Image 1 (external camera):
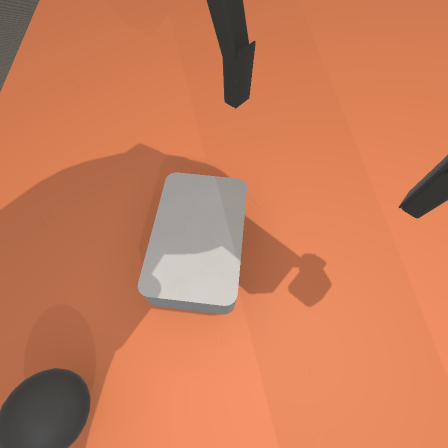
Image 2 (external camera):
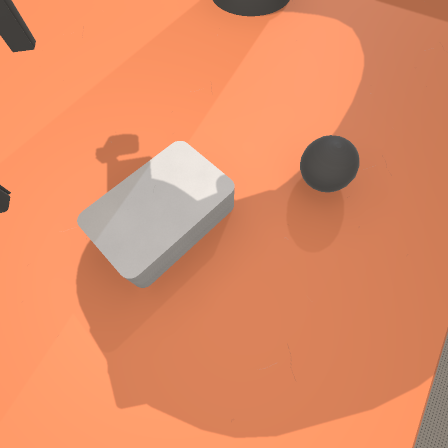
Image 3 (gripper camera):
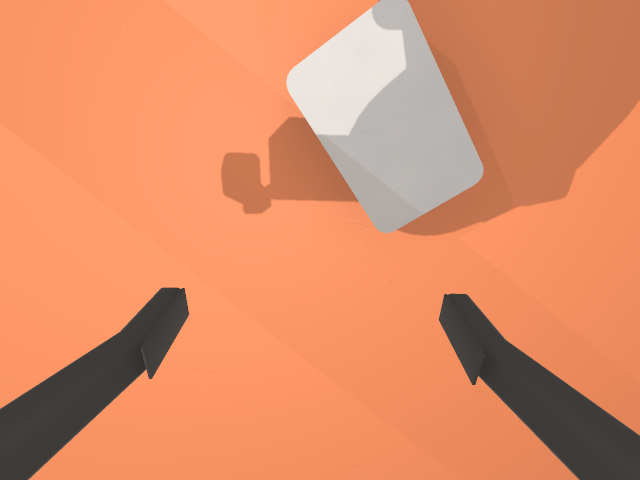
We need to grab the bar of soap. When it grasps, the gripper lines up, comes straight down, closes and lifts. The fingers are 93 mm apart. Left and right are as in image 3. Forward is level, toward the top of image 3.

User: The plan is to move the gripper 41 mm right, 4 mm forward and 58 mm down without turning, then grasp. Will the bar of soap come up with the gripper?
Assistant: No
